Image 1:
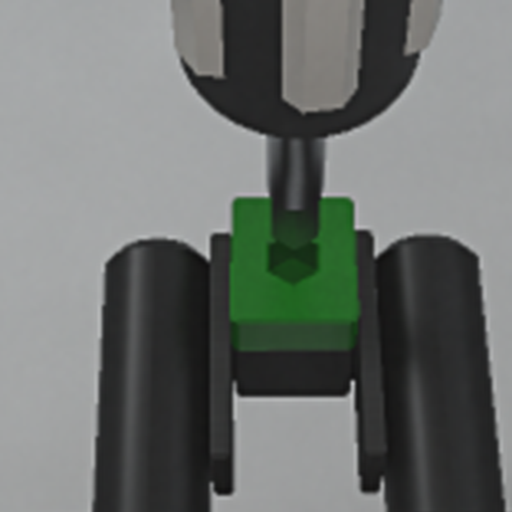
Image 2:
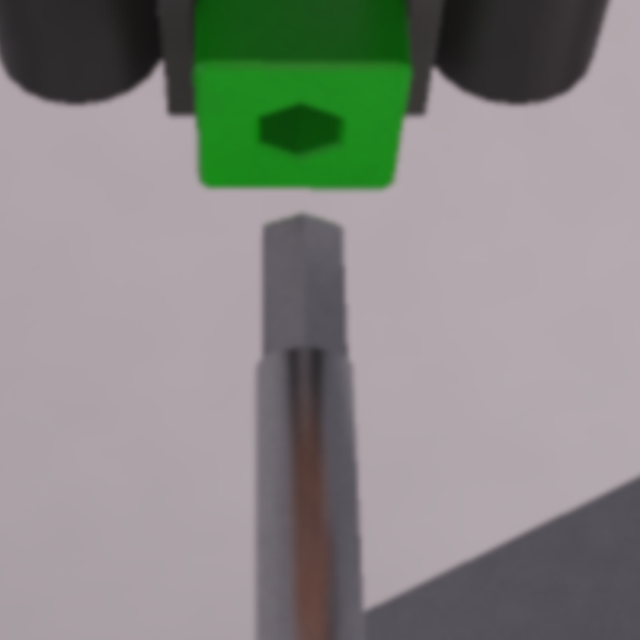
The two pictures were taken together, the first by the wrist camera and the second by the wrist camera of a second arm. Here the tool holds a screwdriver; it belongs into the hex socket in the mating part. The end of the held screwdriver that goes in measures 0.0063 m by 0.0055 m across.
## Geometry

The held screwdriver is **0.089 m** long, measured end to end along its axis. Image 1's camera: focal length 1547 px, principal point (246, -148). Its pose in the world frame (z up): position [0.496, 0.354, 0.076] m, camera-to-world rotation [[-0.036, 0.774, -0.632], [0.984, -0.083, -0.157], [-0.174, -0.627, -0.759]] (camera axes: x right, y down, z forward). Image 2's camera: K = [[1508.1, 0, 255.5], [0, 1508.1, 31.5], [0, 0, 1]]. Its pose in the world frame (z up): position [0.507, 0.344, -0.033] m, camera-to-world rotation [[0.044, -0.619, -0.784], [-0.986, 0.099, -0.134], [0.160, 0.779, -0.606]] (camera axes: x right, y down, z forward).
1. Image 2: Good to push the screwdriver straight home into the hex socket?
Yes. It's lined up and straight, so guide it straight in.
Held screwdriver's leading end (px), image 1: (294, 225)
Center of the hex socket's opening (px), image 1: (293, 256)
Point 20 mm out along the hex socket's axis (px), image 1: (295, 176)
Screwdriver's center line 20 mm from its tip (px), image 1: (296, 138)
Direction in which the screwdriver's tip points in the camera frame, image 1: [0.01, 0.63, 0.77]
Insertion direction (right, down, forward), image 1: [0.01, 0.63, 0.77]
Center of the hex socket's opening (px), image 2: (299, 133)
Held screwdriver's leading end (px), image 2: (301, 233)
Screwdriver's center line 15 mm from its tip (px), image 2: (305, 444)
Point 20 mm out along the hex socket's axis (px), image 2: (305, 394)
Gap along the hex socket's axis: 8.3 mm
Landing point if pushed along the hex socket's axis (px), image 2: (299, 132)
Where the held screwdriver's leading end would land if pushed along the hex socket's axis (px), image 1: (293, 256)
